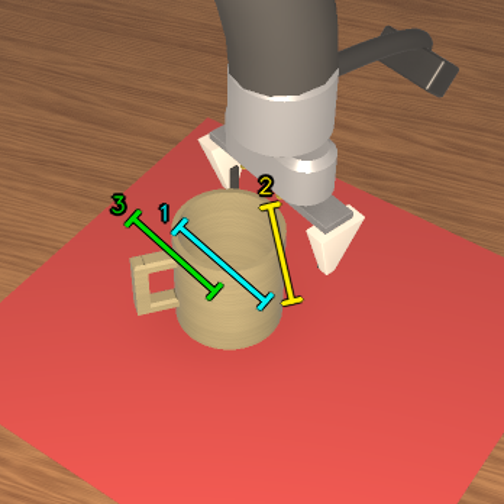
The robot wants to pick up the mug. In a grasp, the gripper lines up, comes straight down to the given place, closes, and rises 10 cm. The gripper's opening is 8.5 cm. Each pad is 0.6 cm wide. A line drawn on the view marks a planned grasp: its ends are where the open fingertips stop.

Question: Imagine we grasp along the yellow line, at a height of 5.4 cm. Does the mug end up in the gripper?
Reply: No.
